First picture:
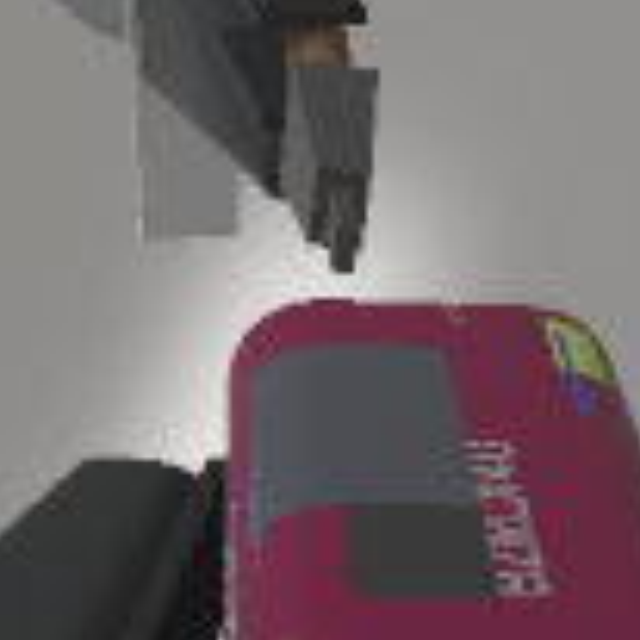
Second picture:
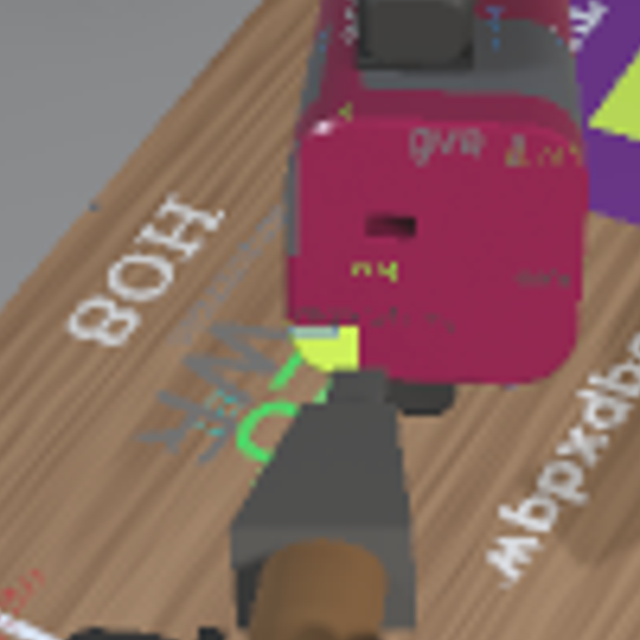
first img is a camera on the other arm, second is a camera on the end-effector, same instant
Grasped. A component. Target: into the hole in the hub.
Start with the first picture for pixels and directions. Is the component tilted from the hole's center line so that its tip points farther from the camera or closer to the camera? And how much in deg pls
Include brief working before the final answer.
Tip at (345, 250)
50 mm back along its center line: (317, 47)
If it were straight, that would be at (320, 64)
The difference has a component of 17.1 px closer to the camera
At about 10.72 px/mm, that's 17.1 / 10.72 = 1.6 mm
Its back end leans asin(1.6 / 50) = 2° that way, so its tip points farther from the camera
Final answer: farther, 2°

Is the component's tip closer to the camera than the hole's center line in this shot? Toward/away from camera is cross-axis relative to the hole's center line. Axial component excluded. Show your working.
The first picture: tip at (345, 250), hole at (377, 429)
The second picture: tip at (359, 376), hole at (390, 227)
Let g be the gap along the axis, d the offset away from the first picture's camera, and s the offset to the right in the first picture
s ≈ -0.5 mm
In the first picture it looks 13.0 mm out along the axis: 0.42 g - 0.91 d = 13.0
In the second picture it looks -1.2 mm across the axis (right is positive): 0.99 d - 0.12 s = -1.2
Solving: g = 28.2 mm, d = -1.3 mm
Final answer: yes

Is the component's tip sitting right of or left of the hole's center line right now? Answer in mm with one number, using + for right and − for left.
-0.5
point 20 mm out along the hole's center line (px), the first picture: (360, 307)
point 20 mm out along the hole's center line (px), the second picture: (380, 335)
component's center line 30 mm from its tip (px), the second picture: (319, 605)
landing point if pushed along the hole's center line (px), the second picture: (375, 218)
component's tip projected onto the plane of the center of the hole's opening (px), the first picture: (366, 411)
